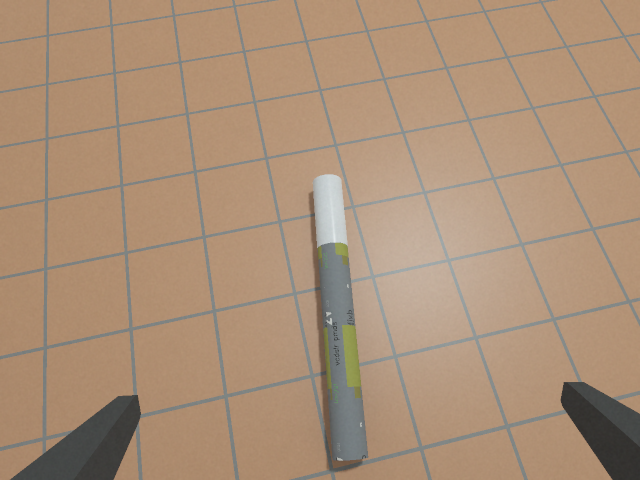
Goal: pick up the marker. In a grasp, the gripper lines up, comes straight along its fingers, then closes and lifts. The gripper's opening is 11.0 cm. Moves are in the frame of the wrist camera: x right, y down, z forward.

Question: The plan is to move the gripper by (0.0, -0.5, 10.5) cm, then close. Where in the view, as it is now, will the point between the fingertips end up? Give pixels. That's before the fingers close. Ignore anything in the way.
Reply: (337, 312)

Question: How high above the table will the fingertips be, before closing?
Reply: 0.8 cm

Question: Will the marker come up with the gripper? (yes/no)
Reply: yes
